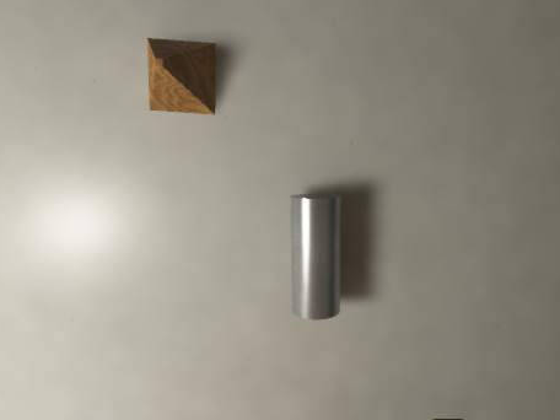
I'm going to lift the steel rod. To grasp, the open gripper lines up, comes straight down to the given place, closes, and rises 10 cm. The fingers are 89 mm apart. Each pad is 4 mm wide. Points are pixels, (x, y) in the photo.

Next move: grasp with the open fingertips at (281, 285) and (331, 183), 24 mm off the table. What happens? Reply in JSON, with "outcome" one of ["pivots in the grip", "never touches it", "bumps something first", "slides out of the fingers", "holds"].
{"outcome": "slides out of the fingers"}
